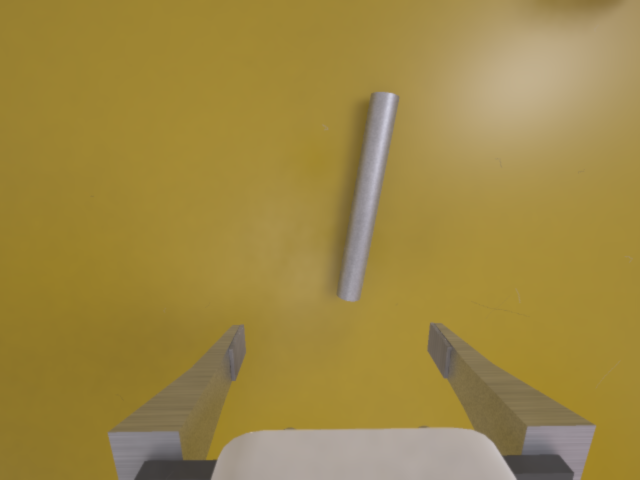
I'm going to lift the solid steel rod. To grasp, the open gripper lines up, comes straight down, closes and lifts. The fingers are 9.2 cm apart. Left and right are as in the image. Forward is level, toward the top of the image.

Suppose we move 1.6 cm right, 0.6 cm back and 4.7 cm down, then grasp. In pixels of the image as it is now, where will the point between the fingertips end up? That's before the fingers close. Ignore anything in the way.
(355, 304)

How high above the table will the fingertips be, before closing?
1.5 cm

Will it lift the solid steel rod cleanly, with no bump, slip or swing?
No.

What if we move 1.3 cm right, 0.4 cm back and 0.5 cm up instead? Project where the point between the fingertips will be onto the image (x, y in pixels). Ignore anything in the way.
(365, 349)

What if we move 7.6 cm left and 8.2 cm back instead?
(201, 464)
